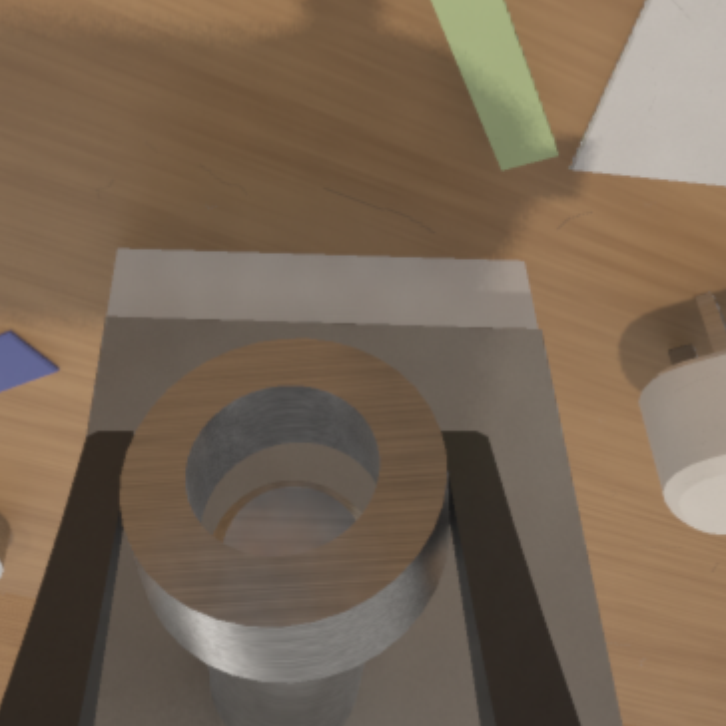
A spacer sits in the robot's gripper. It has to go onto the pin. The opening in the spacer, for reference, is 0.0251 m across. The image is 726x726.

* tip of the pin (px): (295, 558)
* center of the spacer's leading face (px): (292, 521)
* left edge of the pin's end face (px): (221, 549)
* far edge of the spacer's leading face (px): (308, 395)
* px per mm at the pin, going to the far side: 7.3
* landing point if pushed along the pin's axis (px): (290, 548)
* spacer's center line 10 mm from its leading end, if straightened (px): (296, 485)
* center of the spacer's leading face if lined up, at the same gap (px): (298, 531)

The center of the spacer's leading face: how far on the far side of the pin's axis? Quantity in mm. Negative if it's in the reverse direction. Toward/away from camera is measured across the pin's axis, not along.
+1.2

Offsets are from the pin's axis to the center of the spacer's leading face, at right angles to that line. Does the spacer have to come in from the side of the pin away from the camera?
Yes

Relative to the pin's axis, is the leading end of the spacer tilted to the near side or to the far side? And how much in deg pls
7° to the near side

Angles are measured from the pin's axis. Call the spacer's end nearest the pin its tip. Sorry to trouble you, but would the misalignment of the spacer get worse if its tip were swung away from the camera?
No

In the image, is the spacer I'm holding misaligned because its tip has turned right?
Yes

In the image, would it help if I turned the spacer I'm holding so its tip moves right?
No
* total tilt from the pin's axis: 12°
